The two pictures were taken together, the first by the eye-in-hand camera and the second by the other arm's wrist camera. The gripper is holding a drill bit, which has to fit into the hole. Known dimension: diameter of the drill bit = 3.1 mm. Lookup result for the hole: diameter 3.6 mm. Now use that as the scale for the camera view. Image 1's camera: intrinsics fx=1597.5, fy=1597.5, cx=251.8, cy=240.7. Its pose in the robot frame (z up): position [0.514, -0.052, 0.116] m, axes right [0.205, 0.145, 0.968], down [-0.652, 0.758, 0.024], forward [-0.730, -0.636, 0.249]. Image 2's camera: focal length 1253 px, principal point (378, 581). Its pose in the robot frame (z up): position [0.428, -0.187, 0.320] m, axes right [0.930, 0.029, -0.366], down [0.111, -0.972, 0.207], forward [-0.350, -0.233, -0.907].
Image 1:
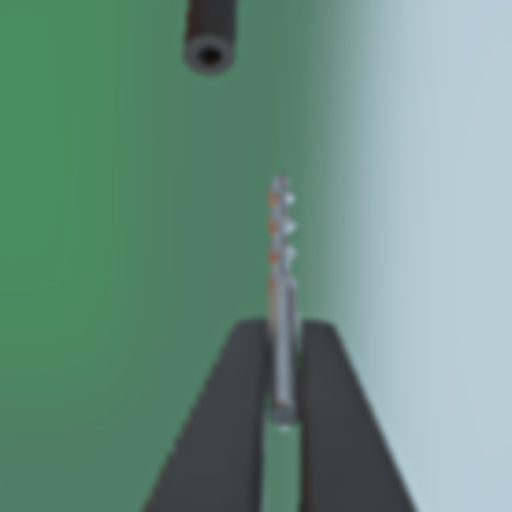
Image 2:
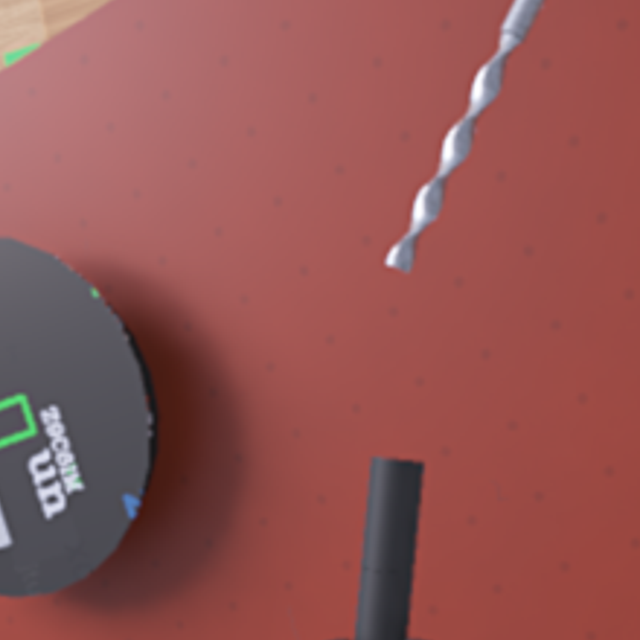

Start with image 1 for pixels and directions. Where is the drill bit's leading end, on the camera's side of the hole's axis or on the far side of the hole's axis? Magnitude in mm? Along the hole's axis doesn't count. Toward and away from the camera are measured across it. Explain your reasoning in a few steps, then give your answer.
Image 1: leading end at (281, 183), hole at (209, 55)
Image 2: leading end at (397, 268), hole at (398, 459)
Let g be the gap along the axis, d the offset away from image 1's camera, and s the offset to the right in image 1
s ≈ 10.3 mm
In image 1 it looks 15.3 mm out along the axis: 0.66 g + 0.75 d - 0.03 s = 15.3
In image 2 it looks 23.5 mm out along the axis: 1.0 g - 0.01 d + 0.03 s = 23.5
Solving: g = 23.2 mm, d = 0.4 mm
Answer: Far side, 0.4 mm
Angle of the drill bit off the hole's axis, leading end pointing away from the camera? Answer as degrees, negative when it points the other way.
22
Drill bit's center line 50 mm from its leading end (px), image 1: (284, 388)
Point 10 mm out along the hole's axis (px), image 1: (205, 106)
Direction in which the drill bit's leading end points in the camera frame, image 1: [0.01, -0.44, 0.90]
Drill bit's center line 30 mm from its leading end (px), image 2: (510, 40)
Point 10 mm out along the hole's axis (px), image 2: (405, 384)
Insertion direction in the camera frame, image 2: [-0.09, 0.99, 0.07]
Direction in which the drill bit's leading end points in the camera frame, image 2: [-0.45, 0.88, 0.14]
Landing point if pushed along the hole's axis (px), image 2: (380, 455)
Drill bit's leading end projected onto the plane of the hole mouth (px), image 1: (284, 61)
